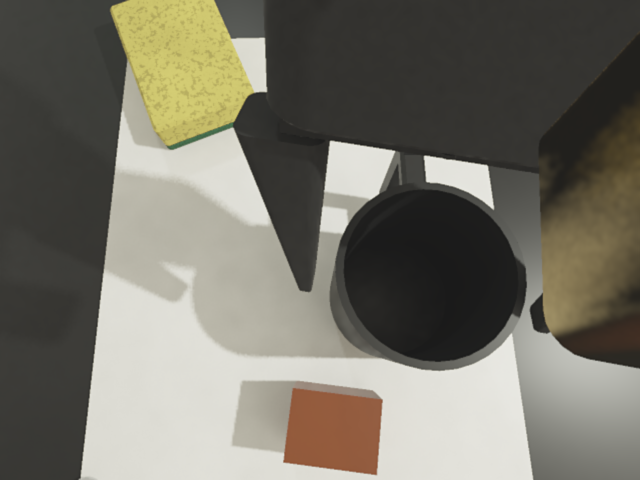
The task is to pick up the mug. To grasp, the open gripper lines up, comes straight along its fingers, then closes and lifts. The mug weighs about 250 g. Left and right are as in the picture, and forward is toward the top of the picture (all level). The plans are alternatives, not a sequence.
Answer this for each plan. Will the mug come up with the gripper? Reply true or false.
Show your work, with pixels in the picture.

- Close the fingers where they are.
Open fingertips: (313, 281) and (531, 319)
Their height above the table: 96 mm
Way in: clear.
The fingers overlap it by 9 mm from their tips.
Width at the pads: 78 mm
Once gripped, the pads press on it about 10° from head-on.
Weight: about 250 g
Center of mass: (401, 277)
The pads can hold that.
Answer: true

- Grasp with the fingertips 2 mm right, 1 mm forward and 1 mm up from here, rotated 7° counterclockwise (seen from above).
Open fingertips: (316, 291) and (536, 303)
Their height above the table: 97 mm
Way in: clear.
The fingers overlap it by 8 mm from their tips.
Width at the pads: 78 mm
Once gripped, the pads press on it head-on.
Weight: about 250 g
Center of mass: (401, 277)
The pads can hold that.
Answer: true

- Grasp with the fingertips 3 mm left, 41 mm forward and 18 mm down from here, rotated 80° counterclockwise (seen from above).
Open fingertips: (371, 310) and (426, 141)
Their height above the table: 77 mm
Way in: a finger hits the mug at (339, 295).
Answer: false
